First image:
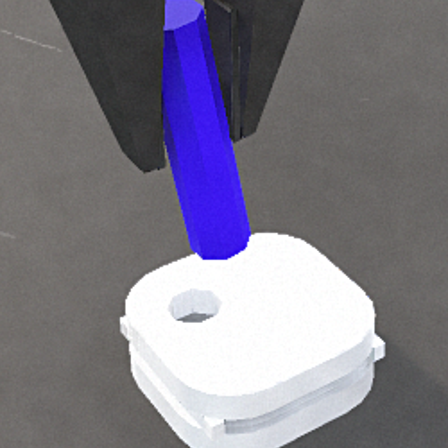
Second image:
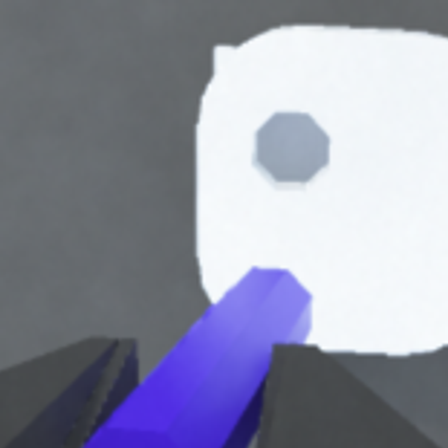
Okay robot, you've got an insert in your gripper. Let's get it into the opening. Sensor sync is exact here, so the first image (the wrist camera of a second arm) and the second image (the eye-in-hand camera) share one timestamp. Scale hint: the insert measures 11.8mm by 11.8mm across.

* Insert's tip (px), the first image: (221, 241)
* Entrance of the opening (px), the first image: (194, 305)
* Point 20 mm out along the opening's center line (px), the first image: (189, 235)
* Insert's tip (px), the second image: (269, 309)
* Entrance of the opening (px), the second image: (291, 151)
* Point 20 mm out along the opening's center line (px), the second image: (285, 174)
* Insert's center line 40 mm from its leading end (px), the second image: (188, 423)
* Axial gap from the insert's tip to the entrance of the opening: 2.9 cm
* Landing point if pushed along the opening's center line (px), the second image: (280, 256)
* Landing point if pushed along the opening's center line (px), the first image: (227, 347)
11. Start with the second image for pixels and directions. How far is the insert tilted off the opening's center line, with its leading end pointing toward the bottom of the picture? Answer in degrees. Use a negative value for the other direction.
1
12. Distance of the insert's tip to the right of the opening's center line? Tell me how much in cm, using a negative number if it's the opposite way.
-0.2
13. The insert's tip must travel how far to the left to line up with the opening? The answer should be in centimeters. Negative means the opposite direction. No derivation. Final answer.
-0.2
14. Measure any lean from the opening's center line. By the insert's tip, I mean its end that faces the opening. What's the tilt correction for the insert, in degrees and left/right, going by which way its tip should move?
8° left
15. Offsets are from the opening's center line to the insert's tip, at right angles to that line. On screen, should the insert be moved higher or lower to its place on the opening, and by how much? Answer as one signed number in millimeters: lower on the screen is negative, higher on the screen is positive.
+17 mm
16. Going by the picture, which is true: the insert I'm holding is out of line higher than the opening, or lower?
lower
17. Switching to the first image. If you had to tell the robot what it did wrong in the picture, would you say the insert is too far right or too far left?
I'd say it's too far right.
